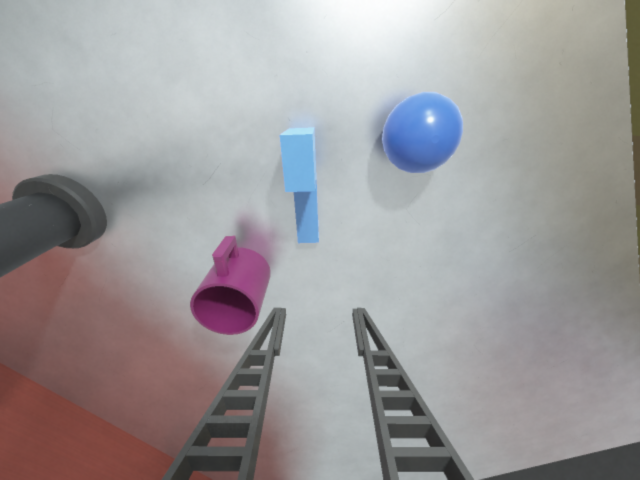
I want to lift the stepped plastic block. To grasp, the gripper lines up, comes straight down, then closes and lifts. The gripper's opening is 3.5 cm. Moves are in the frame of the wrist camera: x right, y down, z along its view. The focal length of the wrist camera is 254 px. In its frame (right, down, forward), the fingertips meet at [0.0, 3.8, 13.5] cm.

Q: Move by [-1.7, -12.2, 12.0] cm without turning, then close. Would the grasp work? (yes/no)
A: yes

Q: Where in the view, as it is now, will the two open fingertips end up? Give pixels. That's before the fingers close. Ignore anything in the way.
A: [285, 155] and [320, 156]

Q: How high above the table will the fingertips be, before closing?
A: 3.2 cm
